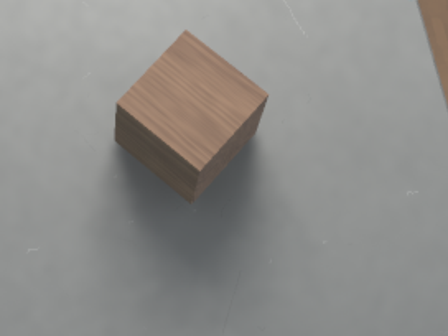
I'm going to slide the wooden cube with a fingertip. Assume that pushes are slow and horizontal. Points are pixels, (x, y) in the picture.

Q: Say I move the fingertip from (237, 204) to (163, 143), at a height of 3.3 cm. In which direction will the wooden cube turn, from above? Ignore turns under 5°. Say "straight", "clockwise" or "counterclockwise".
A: clockwise
